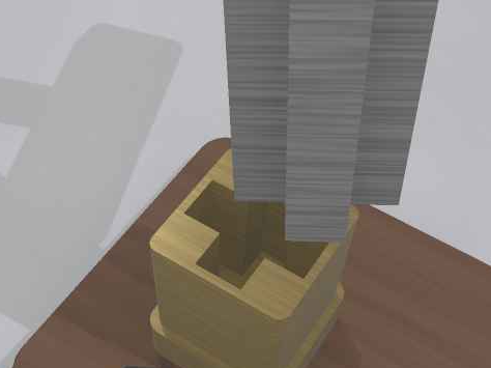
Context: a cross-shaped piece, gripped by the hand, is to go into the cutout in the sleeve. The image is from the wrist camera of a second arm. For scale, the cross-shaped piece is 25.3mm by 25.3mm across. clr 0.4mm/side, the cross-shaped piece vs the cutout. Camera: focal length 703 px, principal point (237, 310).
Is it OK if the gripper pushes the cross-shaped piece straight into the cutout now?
No. Tilt the cross-shaped piece's tail end 5 degrees to the right and 8 degrees nearer to the camera, pivoting on its tip. Twist it 28 degrees clockwise, as seen from its tail end. Shift the cross-shaped piece 9 mm to the left and 4 mm further from the camera. Then push it straight in.
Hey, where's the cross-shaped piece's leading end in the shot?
(315, 189)
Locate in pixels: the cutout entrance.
(256, 227)
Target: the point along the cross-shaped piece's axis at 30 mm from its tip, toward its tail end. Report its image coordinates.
(327, 10)
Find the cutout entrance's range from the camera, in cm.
13.2 cm
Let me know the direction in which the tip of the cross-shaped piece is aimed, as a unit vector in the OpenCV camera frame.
[0.04, 0.61, 0.79]
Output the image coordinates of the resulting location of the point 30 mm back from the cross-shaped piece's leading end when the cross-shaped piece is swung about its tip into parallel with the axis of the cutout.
(347, 31)
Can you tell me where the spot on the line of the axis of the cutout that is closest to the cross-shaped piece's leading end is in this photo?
(262, 160)
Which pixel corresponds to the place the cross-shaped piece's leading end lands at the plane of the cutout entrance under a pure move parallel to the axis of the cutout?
(302, 253)
